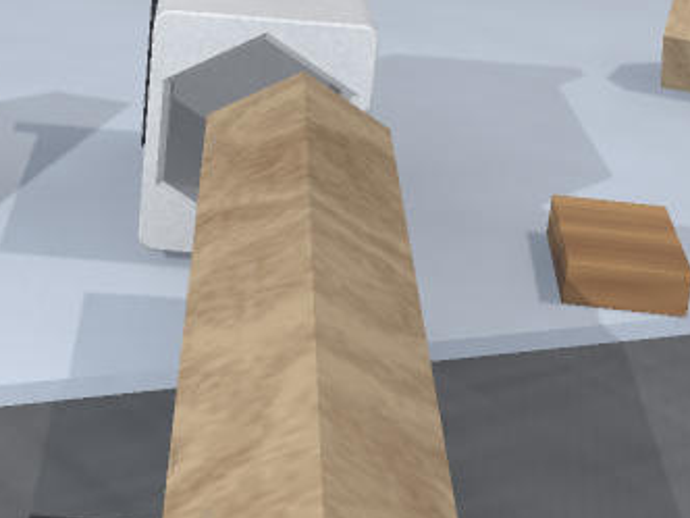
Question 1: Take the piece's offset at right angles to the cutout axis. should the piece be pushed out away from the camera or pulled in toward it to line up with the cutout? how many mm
pulled in toward the camera, 1 mm

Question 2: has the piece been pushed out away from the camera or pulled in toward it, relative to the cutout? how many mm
pushed out away from the camera, 1 mm

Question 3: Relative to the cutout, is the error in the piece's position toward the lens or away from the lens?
Away from the lens

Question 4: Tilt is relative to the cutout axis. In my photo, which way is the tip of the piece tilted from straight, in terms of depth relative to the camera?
Toward the camera

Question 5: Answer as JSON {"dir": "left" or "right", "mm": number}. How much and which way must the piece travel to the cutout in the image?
{"dir": "left", "mm": 5}

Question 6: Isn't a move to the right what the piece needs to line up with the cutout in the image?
No

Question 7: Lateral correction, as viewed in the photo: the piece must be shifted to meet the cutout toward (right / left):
Left
